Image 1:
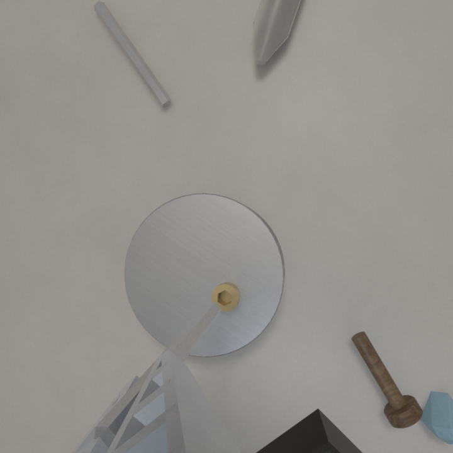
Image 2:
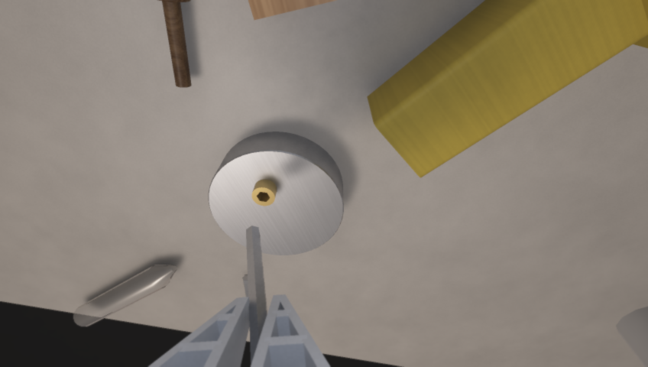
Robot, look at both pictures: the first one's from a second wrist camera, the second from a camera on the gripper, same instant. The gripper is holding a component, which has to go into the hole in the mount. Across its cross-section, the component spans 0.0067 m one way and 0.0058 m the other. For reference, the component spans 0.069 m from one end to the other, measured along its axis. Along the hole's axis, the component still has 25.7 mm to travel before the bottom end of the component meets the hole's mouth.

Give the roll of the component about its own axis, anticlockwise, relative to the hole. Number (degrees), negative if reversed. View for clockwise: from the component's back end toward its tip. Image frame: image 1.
-18
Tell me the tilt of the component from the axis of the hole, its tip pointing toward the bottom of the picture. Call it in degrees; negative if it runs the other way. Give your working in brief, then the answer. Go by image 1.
Tip at [213, 309]
50 mm back along its center line: [148, 386]
If it were straight, that would be at [174, 347]
The difference has a component of 43.4 px toward the bottom of the picture
At about 3.84 px/mm, that's 43.4 / 3.84 = 11.3 mm
Its back end leans asin(11.3 / 50) = 13° that way, so its tip points toward the top of the picture
=> -13
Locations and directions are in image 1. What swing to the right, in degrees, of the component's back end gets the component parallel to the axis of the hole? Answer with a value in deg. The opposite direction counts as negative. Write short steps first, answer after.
Tip at [213, 309]
50 mm back along its center line: [148, 386]
If it were straight, that would be at [174, 347]
The difference has a component of 28.5 px to the left
At about 3.67 px/mm, that's 28.5 / 3.67 = 7.8 mm
Its back end leans asin(7.8 / 50) = 9° that way, so its tip points to the right
=> 9
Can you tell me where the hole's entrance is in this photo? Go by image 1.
[224, 298]
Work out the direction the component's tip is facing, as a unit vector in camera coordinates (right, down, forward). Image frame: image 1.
[0.30, -0.21, 0.93]
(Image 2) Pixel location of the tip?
[252, 230]
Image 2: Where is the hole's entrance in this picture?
[263, 196]
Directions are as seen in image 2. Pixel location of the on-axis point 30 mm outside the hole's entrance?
[251, 237]
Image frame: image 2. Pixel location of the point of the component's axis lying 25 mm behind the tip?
[255, 269]
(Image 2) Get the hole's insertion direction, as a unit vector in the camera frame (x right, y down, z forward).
[0.03, -0.58, 0.82]
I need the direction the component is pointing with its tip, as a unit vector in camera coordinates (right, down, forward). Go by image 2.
[-0.23, -0.48, 0.84]
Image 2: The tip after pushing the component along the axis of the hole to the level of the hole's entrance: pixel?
[263, 196]
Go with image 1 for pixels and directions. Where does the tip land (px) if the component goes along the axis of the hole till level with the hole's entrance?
[224, 298]
